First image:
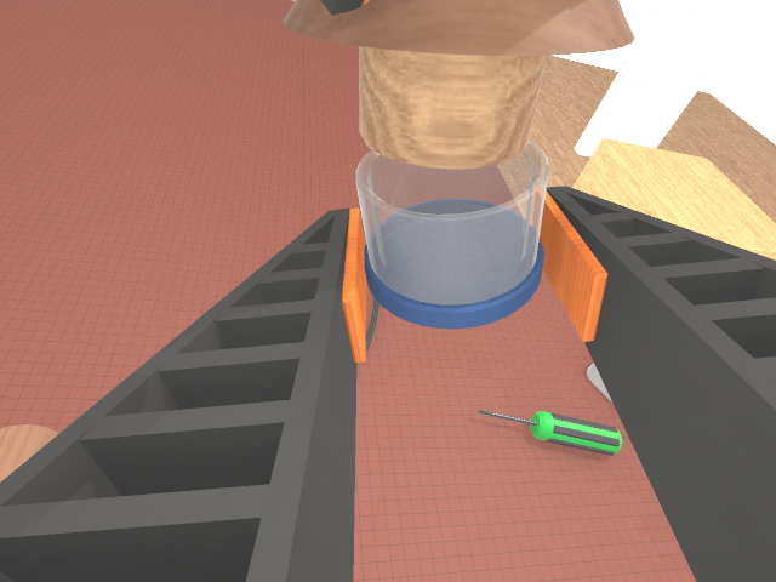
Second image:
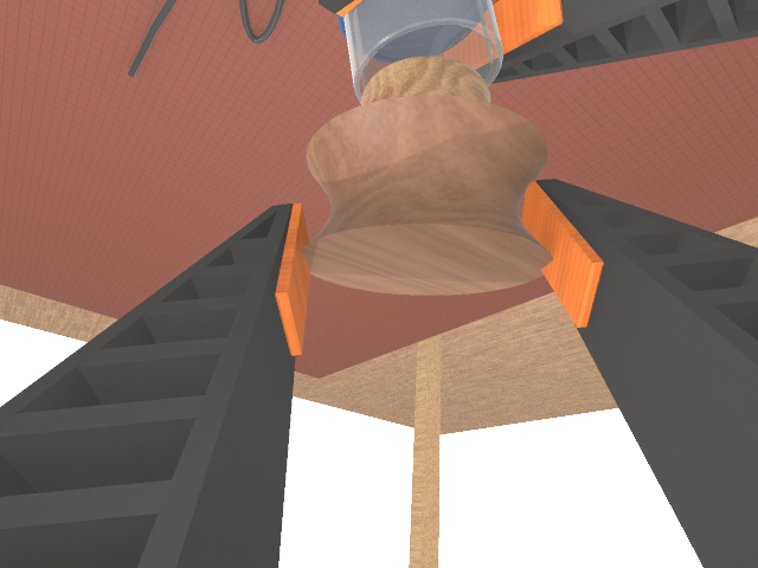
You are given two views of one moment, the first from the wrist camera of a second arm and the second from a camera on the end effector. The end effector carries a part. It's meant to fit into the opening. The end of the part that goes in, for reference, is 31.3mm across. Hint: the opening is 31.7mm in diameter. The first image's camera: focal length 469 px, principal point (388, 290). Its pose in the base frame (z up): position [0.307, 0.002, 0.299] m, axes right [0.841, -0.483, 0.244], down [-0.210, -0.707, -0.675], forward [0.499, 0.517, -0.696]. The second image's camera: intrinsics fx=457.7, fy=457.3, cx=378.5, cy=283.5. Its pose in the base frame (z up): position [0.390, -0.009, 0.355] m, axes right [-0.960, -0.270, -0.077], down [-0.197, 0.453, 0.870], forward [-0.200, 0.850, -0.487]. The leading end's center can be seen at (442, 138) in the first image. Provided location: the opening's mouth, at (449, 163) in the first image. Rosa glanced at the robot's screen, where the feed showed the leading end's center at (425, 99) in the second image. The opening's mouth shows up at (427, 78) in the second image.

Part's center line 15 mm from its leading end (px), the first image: (451, 50)
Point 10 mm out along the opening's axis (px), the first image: (448, 112)
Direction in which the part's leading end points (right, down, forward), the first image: [-0.03, 0.80, 0.59]
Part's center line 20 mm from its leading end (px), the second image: (423, 173)
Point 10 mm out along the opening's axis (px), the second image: (434, 114)
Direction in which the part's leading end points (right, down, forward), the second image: [0.04, -0.97, 0.24]
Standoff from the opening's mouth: 4 mm
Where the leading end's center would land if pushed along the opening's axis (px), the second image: (422, 85)
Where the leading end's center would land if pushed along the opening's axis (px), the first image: (443, 158)
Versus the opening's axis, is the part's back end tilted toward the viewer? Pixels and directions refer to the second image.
Yes
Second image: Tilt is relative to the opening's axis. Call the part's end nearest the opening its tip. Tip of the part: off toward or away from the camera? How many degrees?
Away, 3°
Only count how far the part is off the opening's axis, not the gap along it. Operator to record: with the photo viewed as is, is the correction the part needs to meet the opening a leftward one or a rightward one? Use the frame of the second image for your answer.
Rightward
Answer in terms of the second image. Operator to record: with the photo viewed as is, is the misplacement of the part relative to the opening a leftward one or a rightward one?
Leftward
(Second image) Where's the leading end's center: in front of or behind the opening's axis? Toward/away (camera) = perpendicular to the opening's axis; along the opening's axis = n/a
Behind
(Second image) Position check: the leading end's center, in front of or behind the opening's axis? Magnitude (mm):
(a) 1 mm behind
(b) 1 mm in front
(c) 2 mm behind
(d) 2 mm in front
c
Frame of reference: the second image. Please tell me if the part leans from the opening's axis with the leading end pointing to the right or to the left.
Right
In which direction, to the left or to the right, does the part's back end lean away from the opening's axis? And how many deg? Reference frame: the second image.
Left, 10°
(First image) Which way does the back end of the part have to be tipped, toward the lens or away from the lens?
Toward the lens
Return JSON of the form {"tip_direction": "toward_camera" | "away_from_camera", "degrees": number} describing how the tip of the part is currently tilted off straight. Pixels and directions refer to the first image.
{"tip_direction": "toward_camera", "degrees": 8}
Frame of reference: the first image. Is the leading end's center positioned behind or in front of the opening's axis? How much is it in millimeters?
Behind, 2 mm
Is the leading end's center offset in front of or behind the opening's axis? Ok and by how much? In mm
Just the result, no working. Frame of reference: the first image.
Behind, 2 mm
